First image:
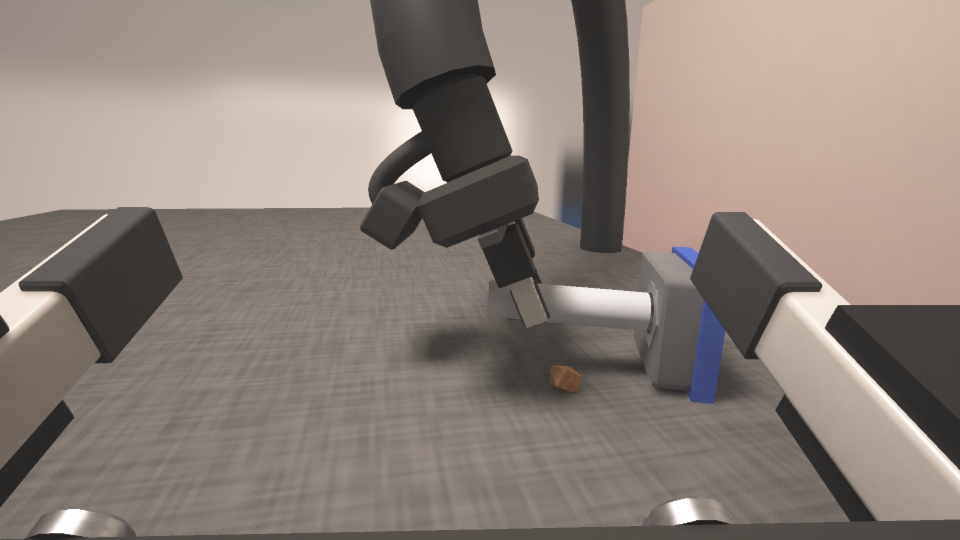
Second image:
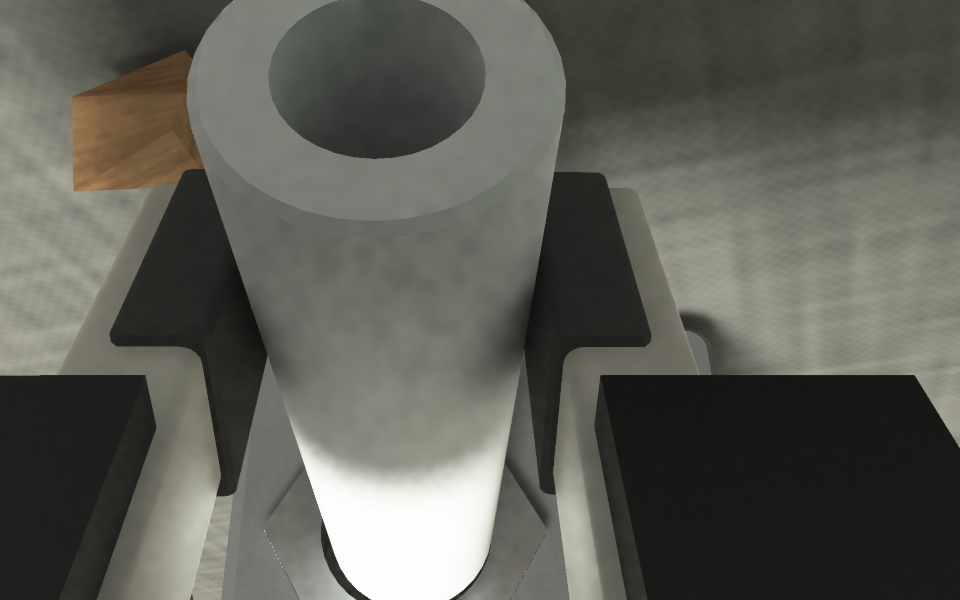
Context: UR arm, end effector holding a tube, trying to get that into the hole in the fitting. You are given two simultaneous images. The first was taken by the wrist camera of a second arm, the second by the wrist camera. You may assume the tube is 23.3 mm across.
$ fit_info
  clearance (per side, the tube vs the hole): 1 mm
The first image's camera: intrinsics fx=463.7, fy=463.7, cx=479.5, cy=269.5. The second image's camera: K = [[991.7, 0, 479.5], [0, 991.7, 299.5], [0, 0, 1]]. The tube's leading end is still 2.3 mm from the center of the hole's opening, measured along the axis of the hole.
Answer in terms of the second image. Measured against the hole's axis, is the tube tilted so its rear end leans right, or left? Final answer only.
Left
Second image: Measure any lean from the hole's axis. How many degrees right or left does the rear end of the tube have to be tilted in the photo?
3° right.
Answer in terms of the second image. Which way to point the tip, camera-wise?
Toward the camera.
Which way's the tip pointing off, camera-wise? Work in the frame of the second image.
Away from the camera.
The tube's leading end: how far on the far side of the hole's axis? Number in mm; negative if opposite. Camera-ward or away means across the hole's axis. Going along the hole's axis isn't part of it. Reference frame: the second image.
-0.5
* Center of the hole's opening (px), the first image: [649, 313]
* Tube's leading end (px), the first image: [645, 311]
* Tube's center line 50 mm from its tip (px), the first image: [562, 304]
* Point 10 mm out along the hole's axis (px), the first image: [632, 312]
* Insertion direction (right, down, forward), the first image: [0.99, 0.06, -0.16]
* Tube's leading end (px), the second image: [412, 527]
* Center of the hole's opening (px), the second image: [407, 528]
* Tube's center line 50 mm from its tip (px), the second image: [401, 384]
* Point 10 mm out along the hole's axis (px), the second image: [409, 505]
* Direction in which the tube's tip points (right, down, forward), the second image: [-0.04, 0.49, 0.87]
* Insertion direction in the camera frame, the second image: [-0.09, 0.52, 0.85]
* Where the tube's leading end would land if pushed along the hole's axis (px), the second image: [411, 532]
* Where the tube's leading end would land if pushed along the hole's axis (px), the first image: [649, 312]
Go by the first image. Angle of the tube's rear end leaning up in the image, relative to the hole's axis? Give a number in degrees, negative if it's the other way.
1
